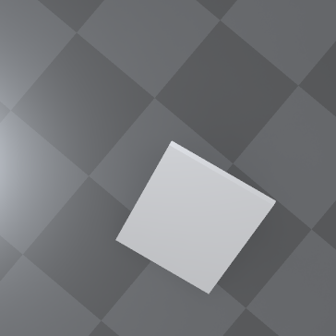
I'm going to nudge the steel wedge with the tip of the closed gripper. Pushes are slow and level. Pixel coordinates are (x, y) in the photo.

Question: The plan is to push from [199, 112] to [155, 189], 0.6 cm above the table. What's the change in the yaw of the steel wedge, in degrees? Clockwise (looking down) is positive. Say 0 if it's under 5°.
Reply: -48
